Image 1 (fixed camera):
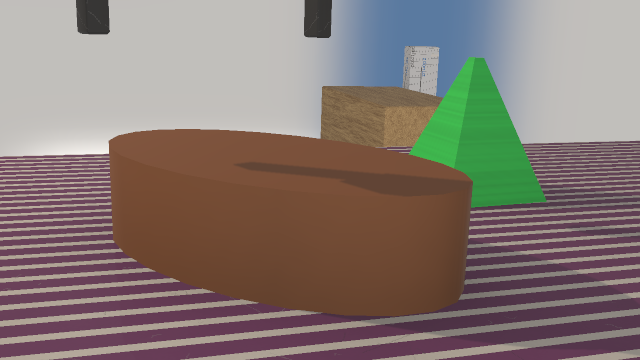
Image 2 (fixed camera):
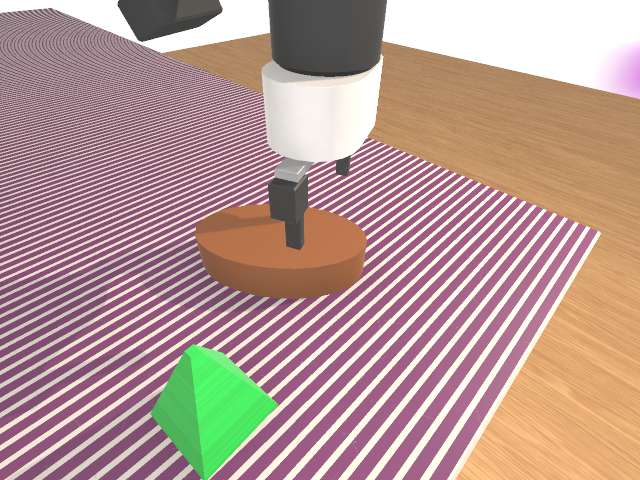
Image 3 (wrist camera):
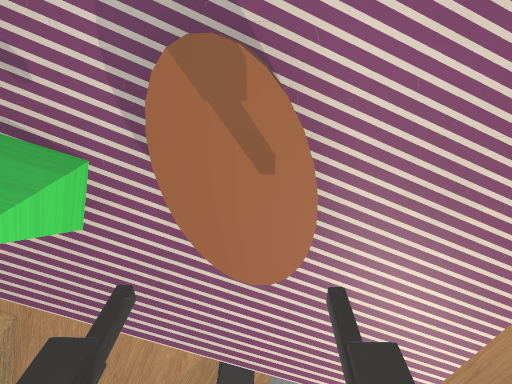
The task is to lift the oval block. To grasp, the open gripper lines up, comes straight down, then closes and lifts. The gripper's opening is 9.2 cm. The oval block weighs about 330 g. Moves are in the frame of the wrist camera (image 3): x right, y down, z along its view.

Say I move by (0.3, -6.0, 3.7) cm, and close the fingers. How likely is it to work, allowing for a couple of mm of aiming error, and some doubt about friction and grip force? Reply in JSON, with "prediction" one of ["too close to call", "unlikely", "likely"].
{"prediction": "likely"}
